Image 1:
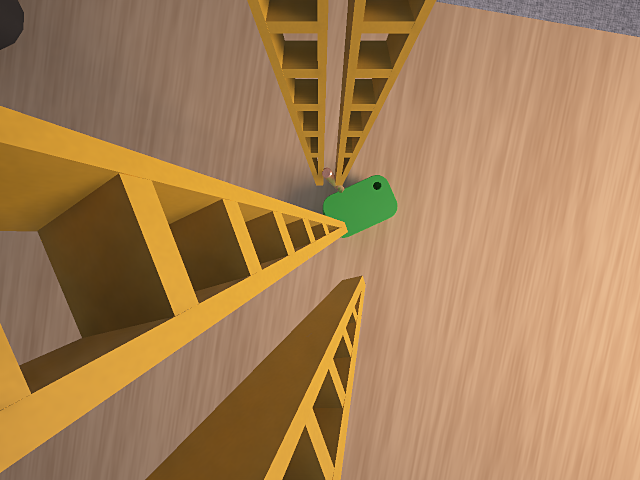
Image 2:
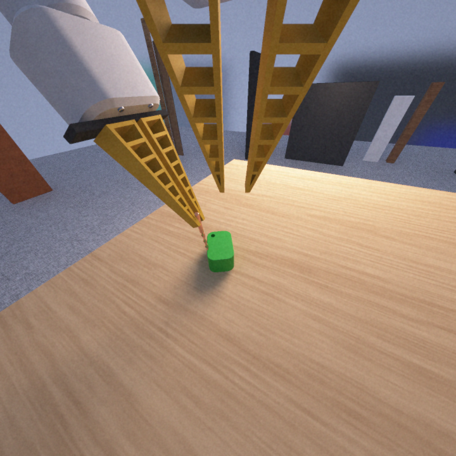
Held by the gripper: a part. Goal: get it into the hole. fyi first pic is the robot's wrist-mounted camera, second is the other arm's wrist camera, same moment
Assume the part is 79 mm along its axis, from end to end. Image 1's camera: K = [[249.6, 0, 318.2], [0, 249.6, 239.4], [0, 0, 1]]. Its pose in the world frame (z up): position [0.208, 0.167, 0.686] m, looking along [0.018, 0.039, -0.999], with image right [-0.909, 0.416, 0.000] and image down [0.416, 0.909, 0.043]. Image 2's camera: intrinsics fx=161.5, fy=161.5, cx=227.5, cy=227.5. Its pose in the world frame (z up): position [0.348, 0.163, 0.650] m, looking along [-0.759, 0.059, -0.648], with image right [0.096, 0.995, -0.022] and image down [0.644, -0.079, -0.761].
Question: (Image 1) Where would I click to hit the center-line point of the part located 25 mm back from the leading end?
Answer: (338, 186)
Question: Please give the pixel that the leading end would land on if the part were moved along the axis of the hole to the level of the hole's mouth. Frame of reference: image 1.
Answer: (341, 190)
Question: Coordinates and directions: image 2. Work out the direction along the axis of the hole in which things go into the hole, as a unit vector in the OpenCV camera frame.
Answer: [0.02, 0.76, 0.65]
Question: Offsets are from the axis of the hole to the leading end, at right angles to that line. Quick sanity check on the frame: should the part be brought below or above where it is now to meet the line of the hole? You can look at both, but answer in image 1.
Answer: Above
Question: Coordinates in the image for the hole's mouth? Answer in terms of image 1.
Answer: (377, 185)
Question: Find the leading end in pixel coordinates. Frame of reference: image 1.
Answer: (341, 190)
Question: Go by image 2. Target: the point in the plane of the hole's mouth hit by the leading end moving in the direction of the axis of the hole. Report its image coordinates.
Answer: (207, 249)
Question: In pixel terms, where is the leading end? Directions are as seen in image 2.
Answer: (207, 248)
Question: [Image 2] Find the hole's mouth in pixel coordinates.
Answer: (212, 235)
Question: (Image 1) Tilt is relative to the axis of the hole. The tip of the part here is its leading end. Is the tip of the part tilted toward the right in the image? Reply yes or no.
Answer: yes
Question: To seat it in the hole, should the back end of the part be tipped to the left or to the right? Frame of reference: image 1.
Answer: right
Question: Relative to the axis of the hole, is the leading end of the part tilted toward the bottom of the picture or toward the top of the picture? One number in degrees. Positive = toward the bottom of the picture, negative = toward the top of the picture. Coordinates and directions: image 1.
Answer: -1
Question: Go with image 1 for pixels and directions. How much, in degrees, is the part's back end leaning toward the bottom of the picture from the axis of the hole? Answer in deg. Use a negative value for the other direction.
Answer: +1
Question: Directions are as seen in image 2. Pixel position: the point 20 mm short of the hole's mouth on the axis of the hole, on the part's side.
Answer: (211, 226)
